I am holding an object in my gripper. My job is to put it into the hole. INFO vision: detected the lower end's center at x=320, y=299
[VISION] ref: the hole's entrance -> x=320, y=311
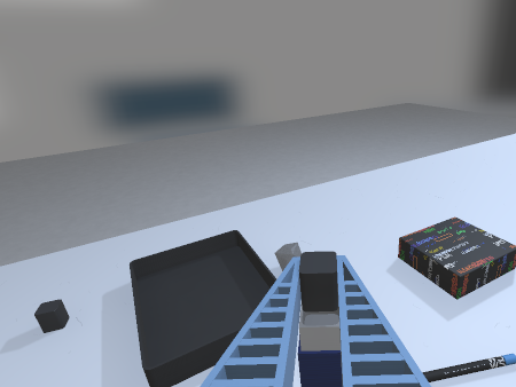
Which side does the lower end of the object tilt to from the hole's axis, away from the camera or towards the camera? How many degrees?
0°

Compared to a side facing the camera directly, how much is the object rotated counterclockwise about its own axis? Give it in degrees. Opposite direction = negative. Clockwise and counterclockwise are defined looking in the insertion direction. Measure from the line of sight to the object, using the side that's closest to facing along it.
-3
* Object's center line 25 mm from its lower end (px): x=318, y=263
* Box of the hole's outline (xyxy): [301, 298, 339, 325]
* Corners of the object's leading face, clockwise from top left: x=304, y=288, x=337, y=287, x=338, y=311, x=301, y=312
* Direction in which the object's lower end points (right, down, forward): [0.04, 0.92, 0.40]
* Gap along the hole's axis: 9.3 mm
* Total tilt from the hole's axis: 0°
